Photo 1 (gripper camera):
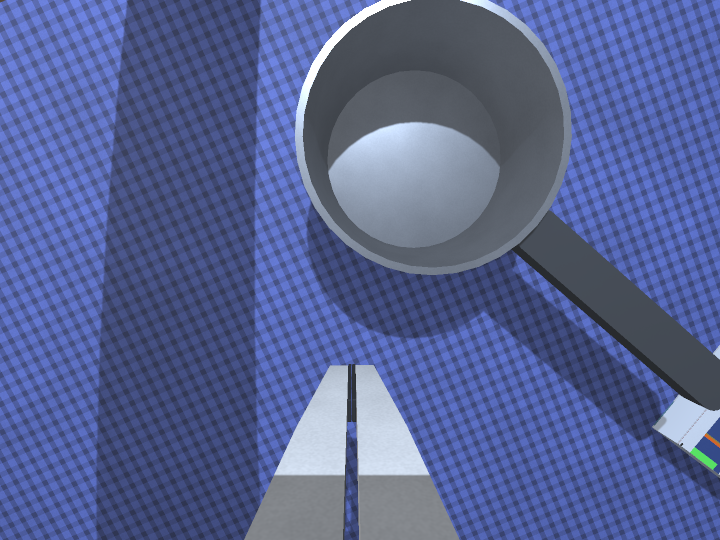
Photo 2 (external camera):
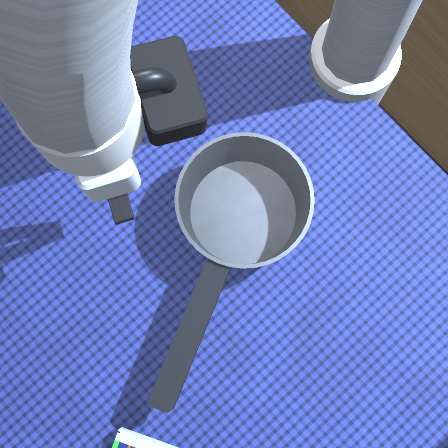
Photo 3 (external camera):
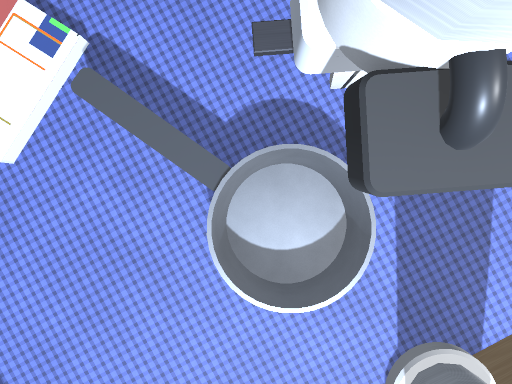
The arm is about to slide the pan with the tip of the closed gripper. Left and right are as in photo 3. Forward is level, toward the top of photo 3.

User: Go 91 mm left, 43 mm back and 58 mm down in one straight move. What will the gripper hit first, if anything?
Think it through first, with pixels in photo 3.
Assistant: Path of the gripper's tip: (341, 83) to (210, 157)
Height above the table: 96 mm to 38 mm
After 103 mm, a finger hits the pan at (211, 154).
Answer: The pan
